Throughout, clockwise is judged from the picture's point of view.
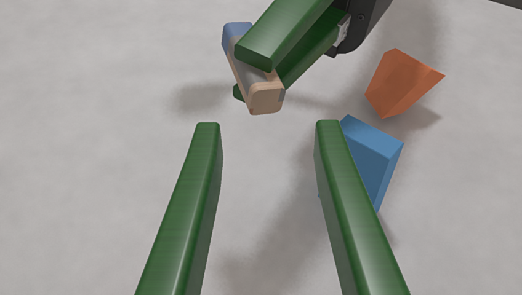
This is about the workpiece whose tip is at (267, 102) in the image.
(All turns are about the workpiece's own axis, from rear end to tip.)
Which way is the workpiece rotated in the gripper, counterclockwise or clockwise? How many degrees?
Clockwise, 5°
